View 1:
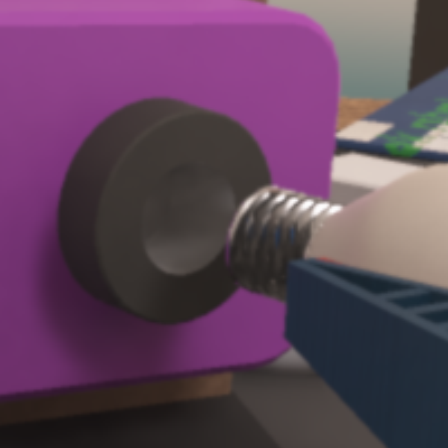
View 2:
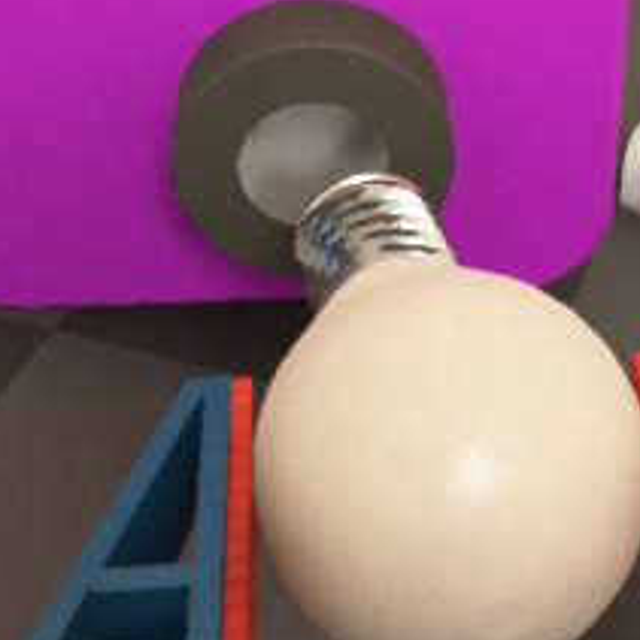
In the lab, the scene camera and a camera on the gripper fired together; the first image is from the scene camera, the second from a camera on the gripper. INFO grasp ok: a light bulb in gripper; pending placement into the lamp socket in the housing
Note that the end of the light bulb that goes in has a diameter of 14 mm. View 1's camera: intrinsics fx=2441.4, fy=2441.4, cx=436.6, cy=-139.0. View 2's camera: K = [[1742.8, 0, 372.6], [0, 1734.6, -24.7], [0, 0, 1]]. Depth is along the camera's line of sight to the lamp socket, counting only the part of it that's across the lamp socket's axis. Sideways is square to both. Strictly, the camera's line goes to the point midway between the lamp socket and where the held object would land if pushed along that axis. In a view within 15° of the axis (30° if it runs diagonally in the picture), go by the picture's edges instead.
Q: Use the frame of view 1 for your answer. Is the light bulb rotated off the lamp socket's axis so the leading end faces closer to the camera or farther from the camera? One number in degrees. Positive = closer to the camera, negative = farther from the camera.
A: +9.1
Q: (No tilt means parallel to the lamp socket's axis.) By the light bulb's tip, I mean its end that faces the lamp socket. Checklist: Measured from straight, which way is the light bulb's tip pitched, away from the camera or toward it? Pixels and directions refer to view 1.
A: The tip is pitched 9.1° toward the camera.
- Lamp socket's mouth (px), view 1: (188, 217)
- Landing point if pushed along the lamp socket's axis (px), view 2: (360, 172)
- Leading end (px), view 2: (364, 229)
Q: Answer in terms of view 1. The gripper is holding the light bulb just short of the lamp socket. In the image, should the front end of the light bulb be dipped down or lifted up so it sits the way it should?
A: up
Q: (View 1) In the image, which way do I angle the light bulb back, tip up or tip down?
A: Tip up
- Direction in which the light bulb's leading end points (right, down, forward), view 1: [-0.78, -0.11, 0.62]
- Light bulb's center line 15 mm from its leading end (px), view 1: (349, 263)
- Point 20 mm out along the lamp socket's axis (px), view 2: (317, 294)
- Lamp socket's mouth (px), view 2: (313, 166)
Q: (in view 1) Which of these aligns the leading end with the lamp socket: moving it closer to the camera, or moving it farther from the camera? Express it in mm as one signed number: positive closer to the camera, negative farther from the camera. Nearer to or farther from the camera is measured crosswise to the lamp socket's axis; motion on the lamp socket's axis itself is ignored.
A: +4.7
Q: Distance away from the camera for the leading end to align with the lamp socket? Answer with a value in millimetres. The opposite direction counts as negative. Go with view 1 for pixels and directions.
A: -4.7
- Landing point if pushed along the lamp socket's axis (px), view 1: (216, 222)
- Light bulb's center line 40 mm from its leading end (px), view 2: (477, 543)
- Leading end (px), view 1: (260, 238)
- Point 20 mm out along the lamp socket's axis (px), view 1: (283, 252)
